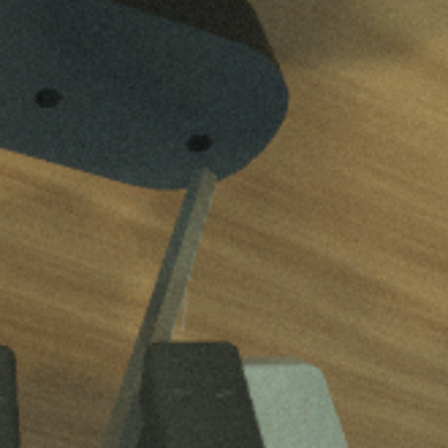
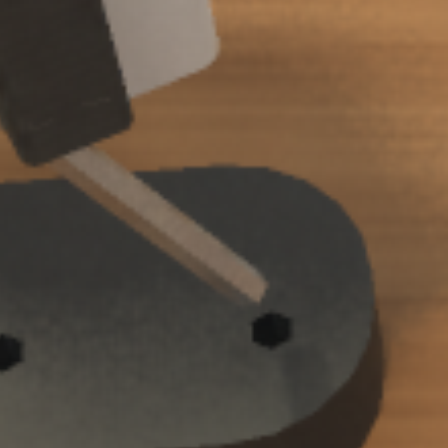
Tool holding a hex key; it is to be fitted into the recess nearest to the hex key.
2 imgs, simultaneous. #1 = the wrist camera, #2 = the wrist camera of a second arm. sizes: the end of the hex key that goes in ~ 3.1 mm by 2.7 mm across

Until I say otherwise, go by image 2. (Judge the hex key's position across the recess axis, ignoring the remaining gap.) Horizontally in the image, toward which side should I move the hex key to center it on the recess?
The right.
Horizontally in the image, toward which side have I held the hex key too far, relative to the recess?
The left.
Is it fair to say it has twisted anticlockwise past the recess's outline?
Yes
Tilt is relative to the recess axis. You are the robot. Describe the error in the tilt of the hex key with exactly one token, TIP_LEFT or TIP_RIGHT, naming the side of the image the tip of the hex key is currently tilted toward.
TIP_RIGHT
